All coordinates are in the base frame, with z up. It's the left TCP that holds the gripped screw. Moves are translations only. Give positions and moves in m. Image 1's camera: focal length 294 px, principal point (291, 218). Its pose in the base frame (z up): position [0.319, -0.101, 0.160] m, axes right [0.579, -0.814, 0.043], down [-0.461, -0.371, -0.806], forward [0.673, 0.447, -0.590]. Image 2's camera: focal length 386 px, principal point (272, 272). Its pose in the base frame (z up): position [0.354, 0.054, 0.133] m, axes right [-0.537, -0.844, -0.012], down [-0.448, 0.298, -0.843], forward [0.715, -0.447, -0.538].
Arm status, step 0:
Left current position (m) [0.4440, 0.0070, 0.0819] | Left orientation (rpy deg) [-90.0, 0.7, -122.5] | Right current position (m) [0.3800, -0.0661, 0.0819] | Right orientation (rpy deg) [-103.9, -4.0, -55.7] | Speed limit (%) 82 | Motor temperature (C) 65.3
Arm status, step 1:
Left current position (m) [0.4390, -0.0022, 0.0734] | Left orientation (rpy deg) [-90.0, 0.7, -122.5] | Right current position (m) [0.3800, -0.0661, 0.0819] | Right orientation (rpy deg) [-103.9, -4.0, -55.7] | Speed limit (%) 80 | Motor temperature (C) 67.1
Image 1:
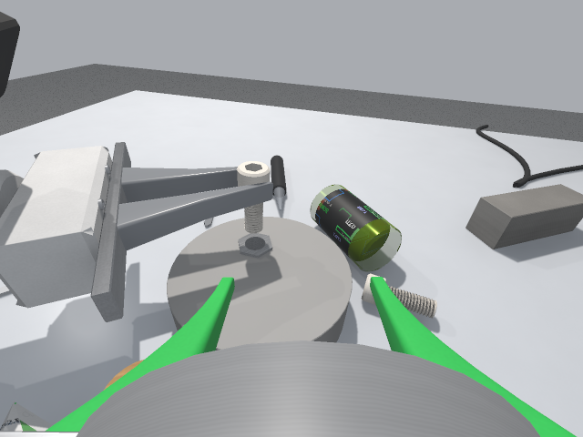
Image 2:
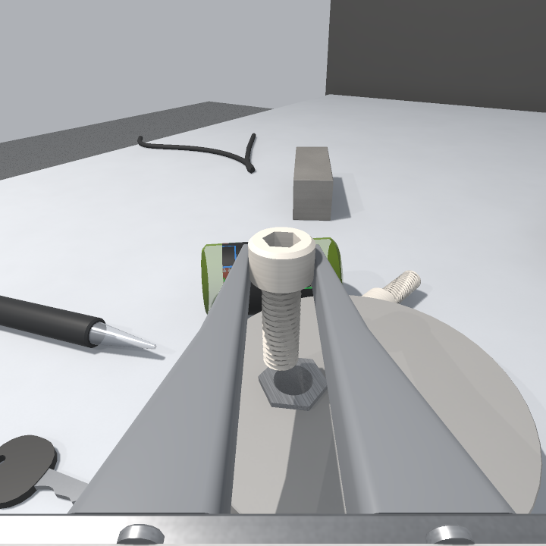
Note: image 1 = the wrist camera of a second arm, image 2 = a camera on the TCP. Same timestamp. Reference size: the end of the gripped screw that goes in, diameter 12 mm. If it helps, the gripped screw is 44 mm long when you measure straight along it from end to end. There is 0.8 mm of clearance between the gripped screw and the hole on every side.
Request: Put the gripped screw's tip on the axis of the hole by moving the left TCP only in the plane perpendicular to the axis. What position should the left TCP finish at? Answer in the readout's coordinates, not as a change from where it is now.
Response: [0.4362, -0.0054, 0.0734]
